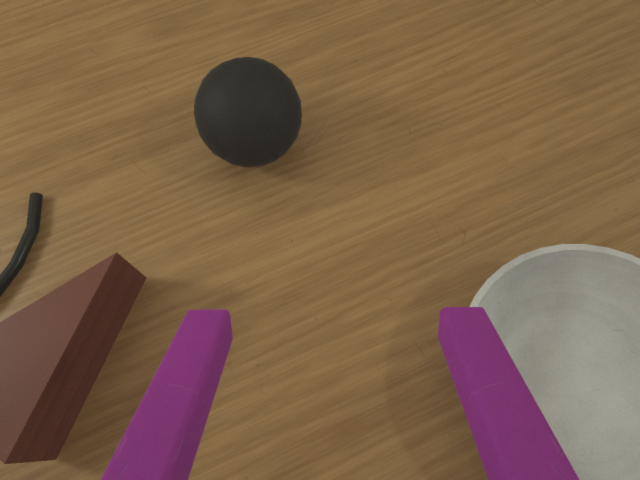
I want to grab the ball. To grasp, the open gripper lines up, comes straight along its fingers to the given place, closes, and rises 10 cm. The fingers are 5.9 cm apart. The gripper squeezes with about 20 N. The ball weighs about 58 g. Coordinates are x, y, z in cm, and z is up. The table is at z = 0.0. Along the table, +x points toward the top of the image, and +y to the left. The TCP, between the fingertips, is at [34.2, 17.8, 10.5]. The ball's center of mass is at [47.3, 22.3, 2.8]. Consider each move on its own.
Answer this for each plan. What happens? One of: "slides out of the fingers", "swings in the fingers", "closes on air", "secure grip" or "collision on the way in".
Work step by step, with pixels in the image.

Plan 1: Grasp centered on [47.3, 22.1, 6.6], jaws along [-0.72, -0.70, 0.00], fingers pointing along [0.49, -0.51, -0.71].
Open fingertips: [198, 28] and [280, 98]
Their height above the table: 6.6 cm
Way in: clear.
Between the pads: nothing. They close 0.8 cm short of it.
Answer: closes on air

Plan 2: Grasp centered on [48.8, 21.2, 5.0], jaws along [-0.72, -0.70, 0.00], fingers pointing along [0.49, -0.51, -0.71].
Open fingertips: [227, 31] and [304, 95]
Their height above the table: 5.0 cm
Way in: clear.
The fingers overlap it by 1.6 cm from their tips.
They meet a corner or a slope.
That's too steep for friction to hold.
Answer: slides out of the fingers
